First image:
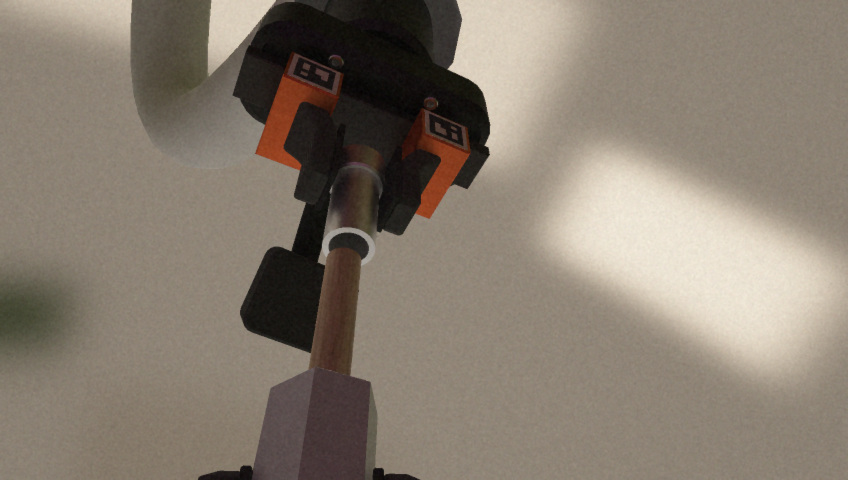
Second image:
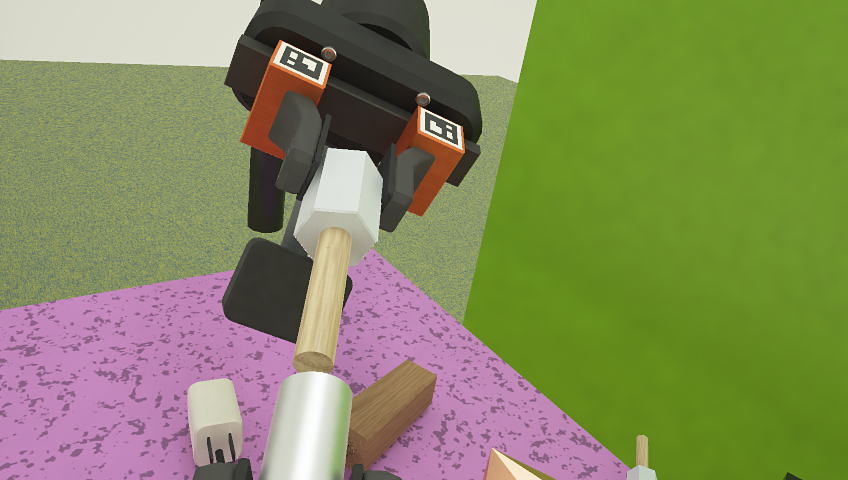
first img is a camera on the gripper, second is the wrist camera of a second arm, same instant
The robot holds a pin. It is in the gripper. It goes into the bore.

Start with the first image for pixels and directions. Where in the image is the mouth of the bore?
x=348, y=248

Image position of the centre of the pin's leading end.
x=343, y=260

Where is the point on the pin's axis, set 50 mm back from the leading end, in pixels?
x=320, y=444

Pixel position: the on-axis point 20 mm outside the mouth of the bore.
x=342, y=302

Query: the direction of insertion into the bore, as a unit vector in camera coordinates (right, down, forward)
[-0.02, -0.64, 0.76]

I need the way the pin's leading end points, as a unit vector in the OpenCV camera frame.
[-0.02, -0.64, 0.76]

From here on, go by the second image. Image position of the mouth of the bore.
x=315, y=394

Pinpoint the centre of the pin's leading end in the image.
x=313, y=364

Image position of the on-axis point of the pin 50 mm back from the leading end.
x=339, y=216

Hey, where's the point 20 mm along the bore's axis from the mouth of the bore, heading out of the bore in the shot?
x=328, y=316

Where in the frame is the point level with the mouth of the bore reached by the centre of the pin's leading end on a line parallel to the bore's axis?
x=305, y=406

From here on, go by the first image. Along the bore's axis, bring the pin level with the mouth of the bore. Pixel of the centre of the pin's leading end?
x=347, y=234

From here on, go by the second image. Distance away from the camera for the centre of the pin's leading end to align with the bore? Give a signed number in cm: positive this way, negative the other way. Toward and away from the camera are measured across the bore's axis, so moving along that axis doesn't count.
-0.45

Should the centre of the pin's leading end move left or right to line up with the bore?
Right
